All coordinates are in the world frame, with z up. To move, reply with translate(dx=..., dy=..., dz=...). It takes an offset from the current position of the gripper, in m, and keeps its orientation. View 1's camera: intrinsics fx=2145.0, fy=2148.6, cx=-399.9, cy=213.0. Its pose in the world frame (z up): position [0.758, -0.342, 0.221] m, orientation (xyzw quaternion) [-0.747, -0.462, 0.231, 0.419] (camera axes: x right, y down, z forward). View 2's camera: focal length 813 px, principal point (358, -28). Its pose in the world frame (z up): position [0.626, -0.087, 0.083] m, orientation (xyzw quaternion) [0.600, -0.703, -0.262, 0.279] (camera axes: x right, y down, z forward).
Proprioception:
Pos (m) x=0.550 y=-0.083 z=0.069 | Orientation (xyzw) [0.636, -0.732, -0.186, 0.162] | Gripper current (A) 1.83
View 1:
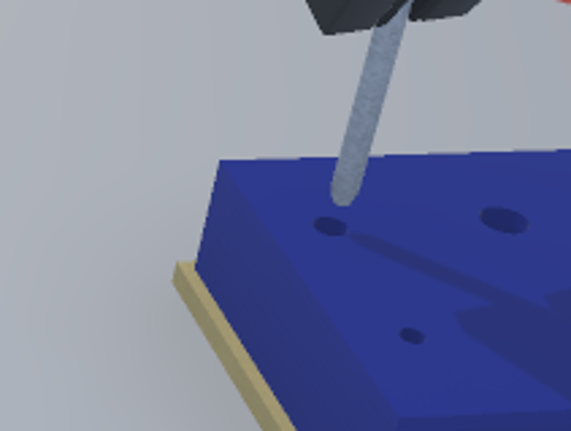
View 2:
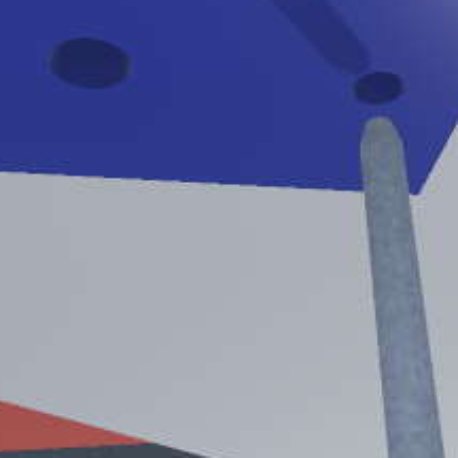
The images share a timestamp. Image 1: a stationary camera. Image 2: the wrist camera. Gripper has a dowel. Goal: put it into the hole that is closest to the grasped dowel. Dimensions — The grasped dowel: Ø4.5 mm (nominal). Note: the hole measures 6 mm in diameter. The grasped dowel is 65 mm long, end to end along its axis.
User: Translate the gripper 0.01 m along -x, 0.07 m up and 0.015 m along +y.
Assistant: translate(dx=-0.010, dy=0.015, dz=0.070)
